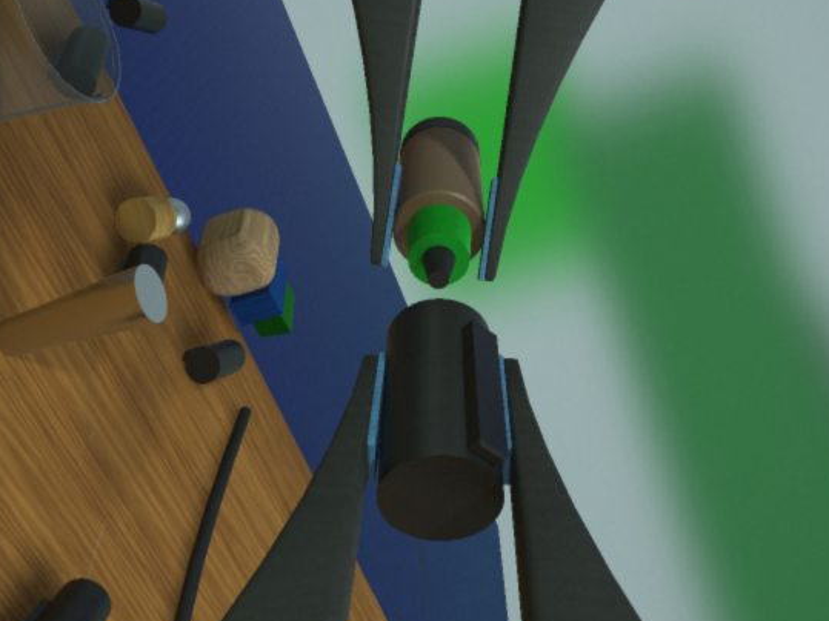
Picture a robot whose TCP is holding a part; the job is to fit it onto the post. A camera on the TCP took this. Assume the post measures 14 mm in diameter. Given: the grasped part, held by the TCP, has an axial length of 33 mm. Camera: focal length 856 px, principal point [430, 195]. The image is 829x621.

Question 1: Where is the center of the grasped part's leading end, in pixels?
[438, 338]
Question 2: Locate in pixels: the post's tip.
[438, 280]
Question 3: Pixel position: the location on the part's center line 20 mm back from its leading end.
[439, 427]
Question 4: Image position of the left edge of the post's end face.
[427, 280]
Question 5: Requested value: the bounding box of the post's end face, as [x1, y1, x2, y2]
[427, 271, 449, 289]
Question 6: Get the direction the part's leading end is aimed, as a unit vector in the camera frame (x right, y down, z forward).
[0.00, -0.52, 0.86]
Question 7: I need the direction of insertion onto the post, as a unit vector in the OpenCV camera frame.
[0.01, -0.46, 0.89]
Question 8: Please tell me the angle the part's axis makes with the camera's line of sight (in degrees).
40.6°
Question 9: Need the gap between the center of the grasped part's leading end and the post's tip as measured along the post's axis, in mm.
25.4 mm
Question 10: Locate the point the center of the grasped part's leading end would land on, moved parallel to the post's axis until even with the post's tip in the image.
[439, 258]
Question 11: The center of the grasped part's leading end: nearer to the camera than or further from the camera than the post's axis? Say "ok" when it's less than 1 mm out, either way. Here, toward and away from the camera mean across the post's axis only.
Nearer
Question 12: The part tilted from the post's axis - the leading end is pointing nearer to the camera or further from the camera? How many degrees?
Nearer, 4.1°
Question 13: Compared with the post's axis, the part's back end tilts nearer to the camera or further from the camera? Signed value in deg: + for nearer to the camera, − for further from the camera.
-4.1
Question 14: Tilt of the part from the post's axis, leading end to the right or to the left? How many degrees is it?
Left, 0.8°
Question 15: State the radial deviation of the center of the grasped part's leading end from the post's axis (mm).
4.9 mm
